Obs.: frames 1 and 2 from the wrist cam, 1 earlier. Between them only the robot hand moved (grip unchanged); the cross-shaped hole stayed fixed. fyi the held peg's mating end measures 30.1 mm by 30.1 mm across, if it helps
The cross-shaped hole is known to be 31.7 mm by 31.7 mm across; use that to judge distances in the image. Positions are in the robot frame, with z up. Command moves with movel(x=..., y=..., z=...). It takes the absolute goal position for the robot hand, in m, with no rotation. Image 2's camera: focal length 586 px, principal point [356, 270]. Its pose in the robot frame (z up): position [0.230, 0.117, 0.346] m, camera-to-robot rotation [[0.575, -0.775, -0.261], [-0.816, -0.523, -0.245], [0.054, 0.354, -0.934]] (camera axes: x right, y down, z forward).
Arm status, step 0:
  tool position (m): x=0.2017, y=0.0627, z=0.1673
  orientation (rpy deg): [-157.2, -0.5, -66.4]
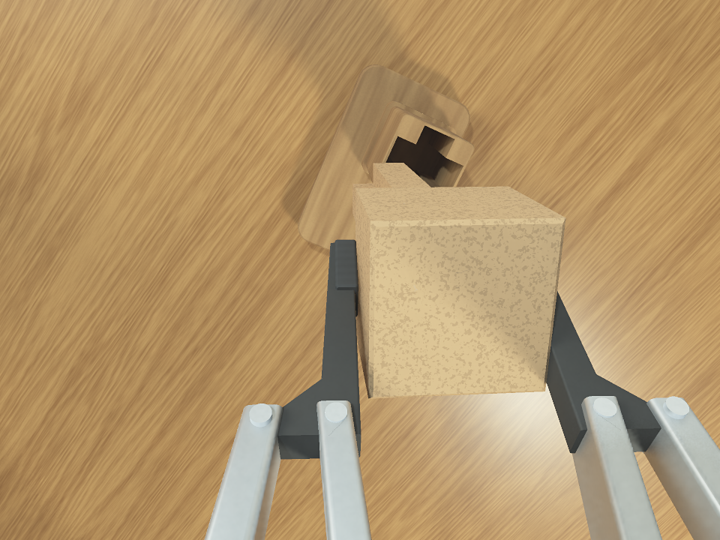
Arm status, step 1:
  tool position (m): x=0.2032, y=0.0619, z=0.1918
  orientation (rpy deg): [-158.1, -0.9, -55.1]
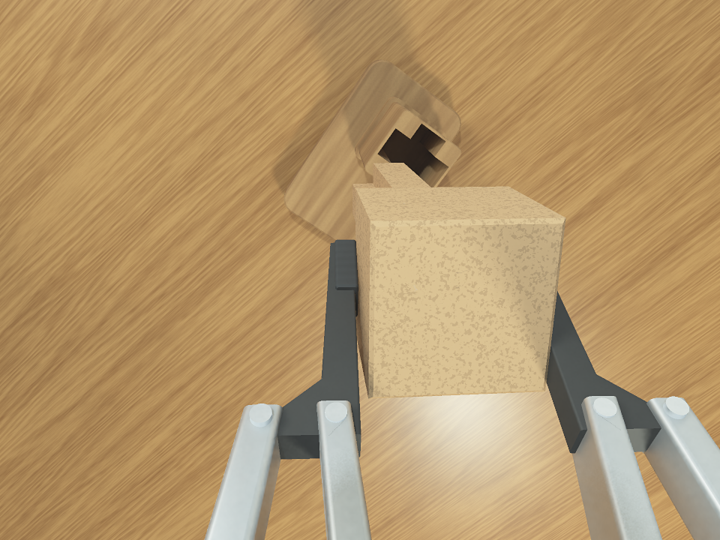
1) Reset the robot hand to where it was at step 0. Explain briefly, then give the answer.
Now at x=0.2032, y=0.0619, z=0.1918
Move by x=-0.0015, y=0.0008, z=-0.0245
x: 0.2032 - 0.0015 = 0.2017
y: 0.0619 + 0.0008 = 0.0627
z: 0.1918 - 0.0245 = 0.1673
Final answer: movel(x=0.2017, y=0.0627, z=0.1673)
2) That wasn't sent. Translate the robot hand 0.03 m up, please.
movel(x=0.2032, y=0.0619, z=0.2218)
